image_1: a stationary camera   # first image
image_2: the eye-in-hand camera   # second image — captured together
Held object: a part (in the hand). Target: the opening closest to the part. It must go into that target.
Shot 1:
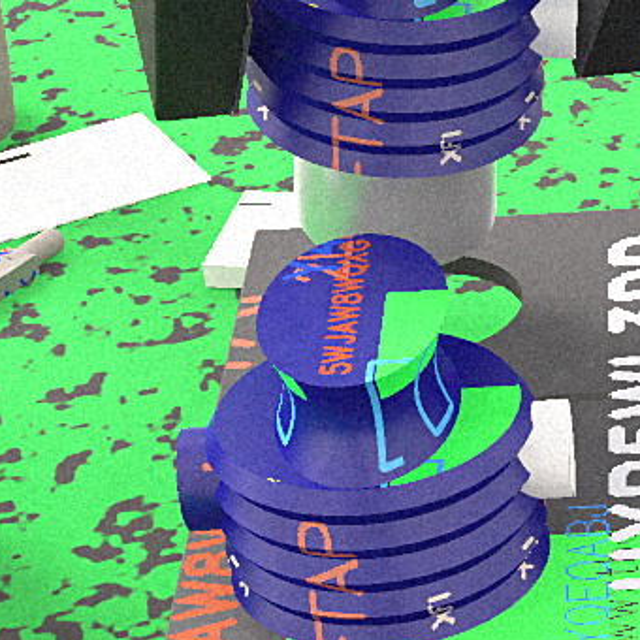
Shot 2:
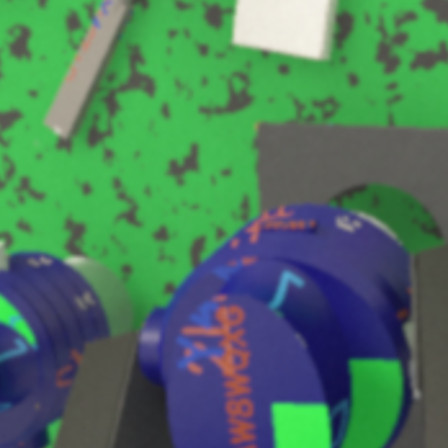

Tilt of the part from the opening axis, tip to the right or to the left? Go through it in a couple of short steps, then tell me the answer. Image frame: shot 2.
Tip at (343, 277)
50 mm back along its center line: (255, 409)
If it were straight, that would be at (209, 376)
The difference has a component of 43.7 px to the right
At about 6.73 px/mm, that's 43.7 / 6.73 = 6.5 mm
Its back end leans asin(6.5 / 50) = 7° that way, so its tip points to the left
So: left

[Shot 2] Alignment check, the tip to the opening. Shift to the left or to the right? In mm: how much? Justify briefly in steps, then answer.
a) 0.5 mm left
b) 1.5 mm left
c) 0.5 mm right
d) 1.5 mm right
Tip at (343, 277), opening at (376, 254)
Gap along the axis ≈ 14.2 mm
Pushed straight in, it lands at (369, 259)
Its miss has a component of 7.2 px to the left
Scale that way ≈ 4.74 px/mm
Offset = 7.2 / 4.74 = 1.5 mm
So: d

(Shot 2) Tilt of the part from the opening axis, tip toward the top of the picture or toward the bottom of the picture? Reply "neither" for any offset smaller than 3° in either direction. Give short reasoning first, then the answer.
Tip at (343, 277)
50 mm back along its center line: (255, 409)
If it were straight, that would be at (209, 376)
The difference has a component of 29.3 px toward the bottom of the picture
At about 7.07 px/mm, that's 29.3 / 7.07 = 4.1 mm
Its back end leans asin(4.1 / 50) = 5° that way, so its tip points toward the top of the picture
So: up
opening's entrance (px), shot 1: (420, 303)
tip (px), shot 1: (396, 217)
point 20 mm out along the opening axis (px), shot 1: (402, 175)
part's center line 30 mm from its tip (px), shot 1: (395, 21)
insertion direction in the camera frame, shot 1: [0.03, 0.79, 0.61]
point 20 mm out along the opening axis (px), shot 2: (340, 281)
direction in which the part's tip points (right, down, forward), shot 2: [0.20, -0.23, 0.95]
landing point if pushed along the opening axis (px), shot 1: (408, 308)
